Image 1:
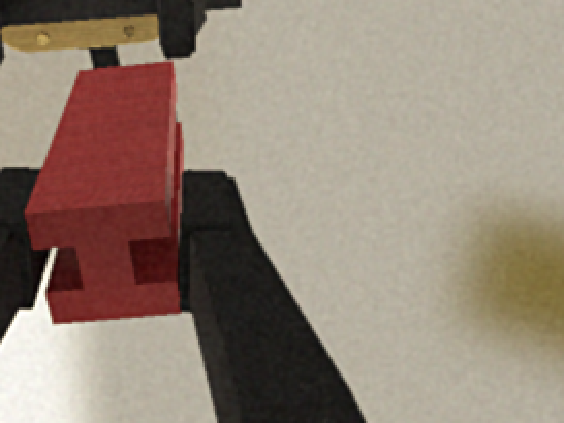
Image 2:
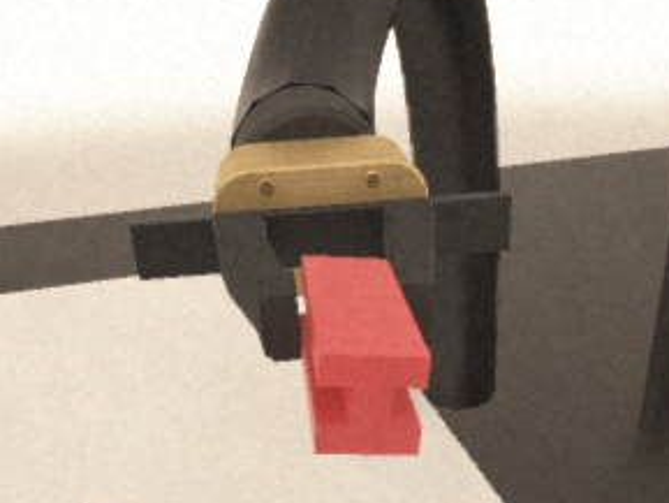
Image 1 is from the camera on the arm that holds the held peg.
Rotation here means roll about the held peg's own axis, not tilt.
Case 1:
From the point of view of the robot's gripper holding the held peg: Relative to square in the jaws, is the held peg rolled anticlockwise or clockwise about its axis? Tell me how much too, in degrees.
7° anticlockwise

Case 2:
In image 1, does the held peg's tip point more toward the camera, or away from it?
away
